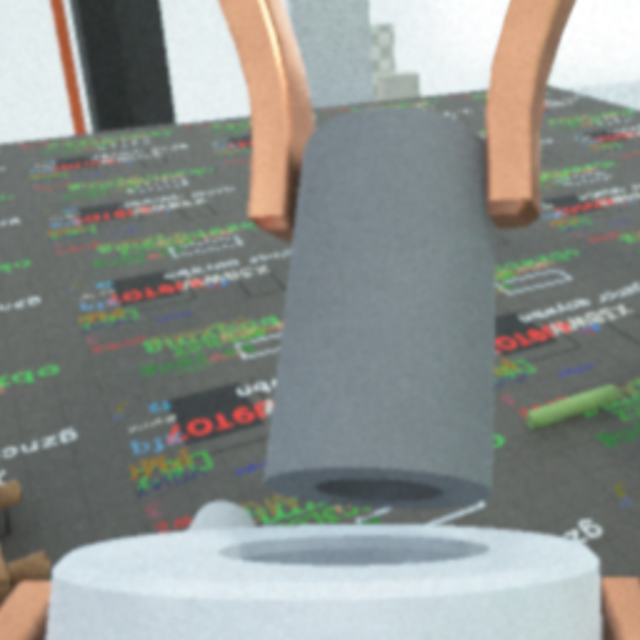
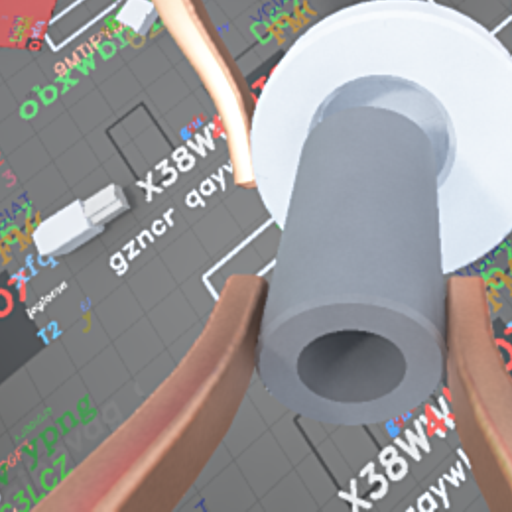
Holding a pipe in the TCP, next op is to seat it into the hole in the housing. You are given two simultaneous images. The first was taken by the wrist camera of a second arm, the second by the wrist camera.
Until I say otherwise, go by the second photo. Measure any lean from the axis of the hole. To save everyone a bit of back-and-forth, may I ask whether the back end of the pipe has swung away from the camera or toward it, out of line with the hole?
Away

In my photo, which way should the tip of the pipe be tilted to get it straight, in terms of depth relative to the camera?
Away from the camera

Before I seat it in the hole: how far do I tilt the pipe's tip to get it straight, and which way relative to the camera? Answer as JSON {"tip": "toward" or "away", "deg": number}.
{"tip": "away", "deg": 12}

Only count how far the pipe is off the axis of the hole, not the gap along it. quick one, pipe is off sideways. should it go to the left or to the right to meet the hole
to the right

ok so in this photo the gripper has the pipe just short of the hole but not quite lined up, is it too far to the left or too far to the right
too far to the left

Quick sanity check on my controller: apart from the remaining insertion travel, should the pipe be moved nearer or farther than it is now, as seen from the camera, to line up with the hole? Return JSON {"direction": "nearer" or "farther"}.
{"direction": "nearer"}

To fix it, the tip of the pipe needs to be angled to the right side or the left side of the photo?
It needs to be angled to the right side.

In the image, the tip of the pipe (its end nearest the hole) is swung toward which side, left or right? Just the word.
left

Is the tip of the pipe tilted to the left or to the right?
The tip is tilted to the left.
